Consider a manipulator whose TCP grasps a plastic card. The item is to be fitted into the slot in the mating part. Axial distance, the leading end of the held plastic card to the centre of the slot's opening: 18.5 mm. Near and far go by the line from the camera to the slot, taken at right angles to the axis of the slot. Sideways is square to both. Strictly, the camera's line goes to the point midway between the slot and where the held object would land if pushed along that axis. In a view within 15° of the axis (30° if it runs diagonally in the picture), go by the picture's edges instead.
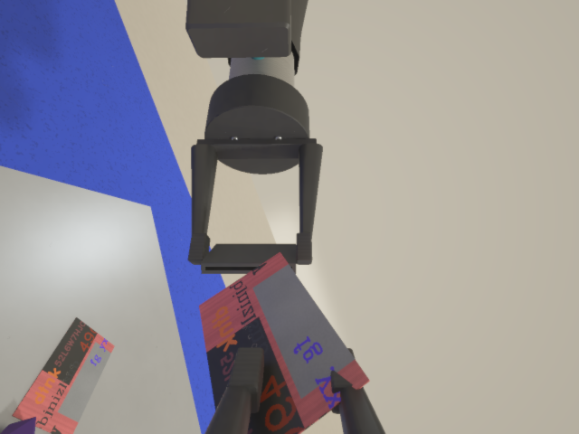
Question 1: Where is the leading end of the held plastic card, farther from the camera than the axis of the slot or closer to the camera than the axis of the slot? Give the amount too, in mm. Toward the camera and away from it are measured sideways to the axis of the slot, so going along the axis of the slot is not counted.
Closer, 1 mm

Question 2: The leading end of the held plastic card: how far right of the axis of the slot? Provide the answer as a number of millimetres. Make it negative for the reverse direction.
-2

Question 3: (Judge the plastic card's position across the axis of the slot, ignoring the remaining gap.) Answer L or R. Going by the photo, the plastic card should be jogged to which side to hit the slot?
R

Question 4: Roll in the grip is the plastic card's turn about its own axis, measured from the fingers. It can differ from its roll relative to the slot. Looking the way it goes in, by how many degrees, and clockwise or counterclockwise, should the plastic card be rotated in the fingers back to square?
It should be rotated 26° clockwise back to square.

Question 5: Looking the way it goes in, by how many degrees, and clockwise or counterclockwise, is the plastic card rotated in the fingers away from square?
It's rotated 26° counterclockwise away from square.

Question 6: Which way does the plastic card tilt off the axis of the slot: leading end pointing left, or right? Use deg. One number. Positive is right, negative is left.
-25

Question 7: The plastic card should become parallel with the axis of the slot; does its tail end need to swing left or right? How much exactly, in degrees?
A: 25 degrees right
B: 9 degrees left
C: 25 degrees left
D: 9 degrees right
C

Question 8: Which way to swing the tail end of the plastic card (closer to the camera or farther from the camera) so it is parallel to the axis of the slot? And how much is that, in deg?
Closer, 1 degree

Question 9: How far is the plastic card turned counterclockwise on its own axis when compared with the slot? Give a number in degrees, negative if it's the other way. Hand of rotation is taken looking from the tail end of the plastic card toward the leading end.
28

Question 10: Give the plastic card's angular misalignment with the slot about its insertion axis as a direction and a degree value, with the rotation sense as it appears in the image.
anticlockwise 28 deg
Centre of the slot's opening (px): [248, 268]
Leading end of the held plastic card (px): [240, 278]
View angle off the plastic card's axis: 37 degrees
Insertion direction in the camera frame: [0.02, -0.23, 0.97]
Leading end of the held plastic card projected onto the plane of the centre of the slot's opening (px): [245, 265]
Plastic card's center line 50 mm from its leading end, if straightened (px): [217, 333]
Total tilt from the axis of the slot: 25 degrees
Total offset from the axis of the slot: 2 mm
